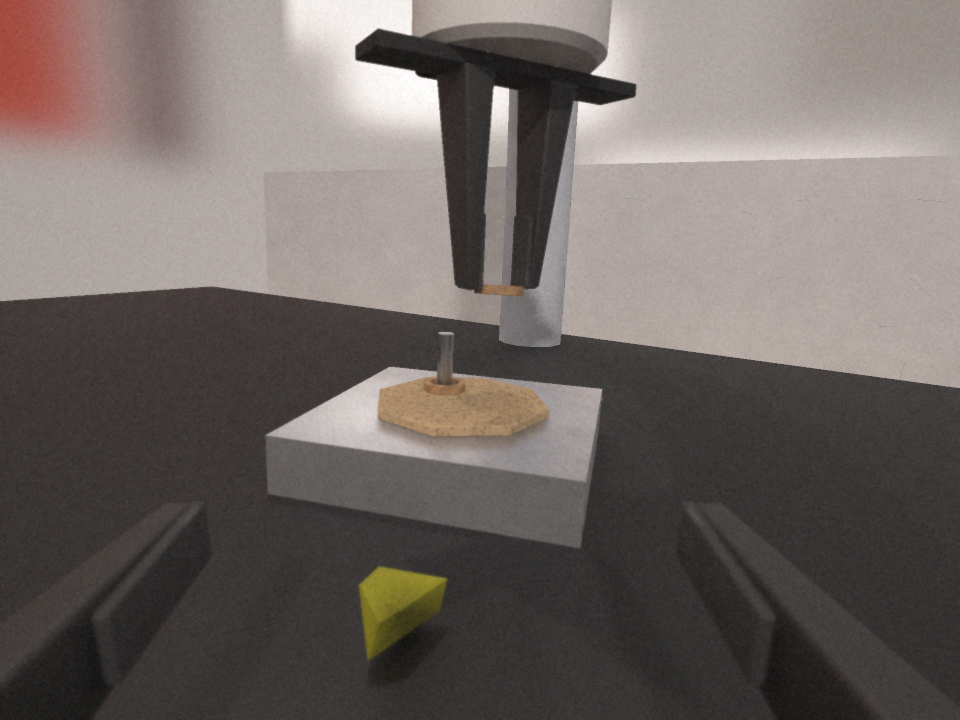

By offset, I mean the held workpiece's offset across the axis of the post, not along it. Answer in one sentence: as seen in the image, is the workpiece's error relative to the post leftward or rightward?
Its error is rightward.
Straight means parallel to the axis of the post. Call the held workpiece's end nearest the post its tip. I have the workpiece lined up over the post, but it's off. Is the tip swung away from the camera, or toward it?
Toward the camera.
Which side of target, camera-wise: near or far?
Near.
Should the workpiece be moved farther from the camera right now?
Yes
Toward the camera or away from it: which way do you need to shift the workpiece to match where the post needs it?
Away
